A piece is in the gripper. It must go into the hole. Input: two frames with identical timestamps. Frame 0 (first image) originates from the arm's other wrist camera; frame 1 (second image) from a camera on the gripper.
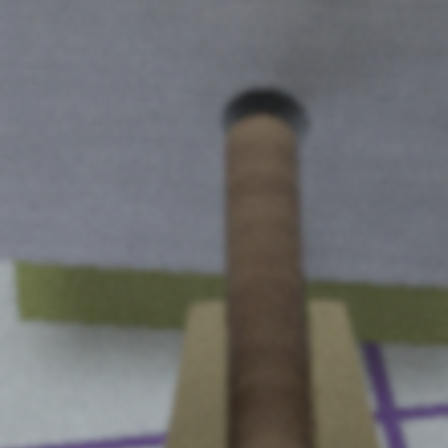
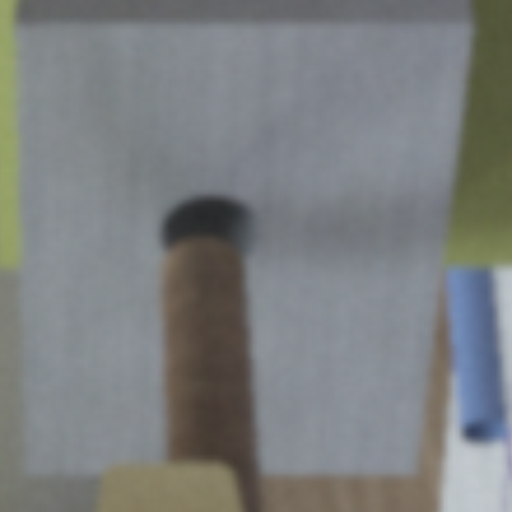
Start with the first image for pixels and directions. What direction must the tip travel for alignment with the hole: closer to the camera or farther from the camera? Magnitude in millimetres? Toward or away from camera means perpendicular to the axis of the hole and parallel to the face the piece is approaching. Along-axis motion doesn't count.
0.6 mm farther

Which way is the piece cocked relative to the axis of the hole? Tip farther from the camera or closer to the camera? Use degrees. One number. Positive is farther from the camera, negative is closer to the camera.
1

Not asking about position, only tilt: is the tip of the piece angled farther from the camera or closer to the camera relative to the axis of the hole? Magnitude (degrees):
1° farther

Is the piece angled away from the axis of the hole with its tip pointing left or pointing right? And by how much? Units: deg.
6° left

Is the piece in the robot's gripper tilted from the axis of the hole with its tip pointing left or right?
left
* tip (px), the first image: (260, 143)
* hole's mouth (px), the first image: (265, 122)
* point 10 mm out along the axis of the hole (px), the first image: (252, 204)
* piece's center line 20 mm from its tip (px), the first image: (266, 320)
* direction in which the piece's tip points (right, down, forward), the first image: [0.00, -0.65, 0.76]
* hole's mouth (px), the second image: (210, 233)
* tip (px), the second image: (203, 268)
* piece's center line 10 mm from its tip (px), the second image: (207, 364)
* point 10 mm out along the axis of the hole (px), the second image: (215, 339)
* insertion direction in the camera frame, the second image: [0.00, -0.73, 0.68]
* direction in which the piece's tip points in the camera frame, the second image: [0.00, -0.65, 0.76]
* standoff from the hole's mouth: 3.4 mm
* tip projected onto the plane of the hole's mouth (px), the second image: (201, 233)
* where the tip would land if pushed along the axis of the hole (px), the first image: (265, 116)
